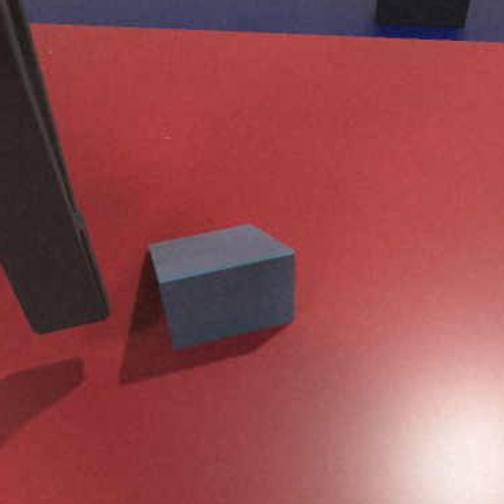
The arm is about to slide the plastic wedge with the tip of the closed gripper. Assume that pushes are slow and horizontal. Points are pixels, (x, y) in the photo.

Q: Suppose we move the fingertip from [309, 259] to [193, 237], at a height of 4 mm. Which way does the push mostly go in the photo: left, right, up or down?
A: left

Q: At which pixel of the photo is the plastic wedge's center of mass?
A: [219, 275]

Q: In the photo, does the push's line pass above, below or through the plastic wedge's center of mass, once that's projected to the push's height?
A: Above it

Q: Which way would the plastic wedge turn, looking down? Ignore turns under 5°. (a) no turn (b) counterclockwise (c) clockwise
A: b
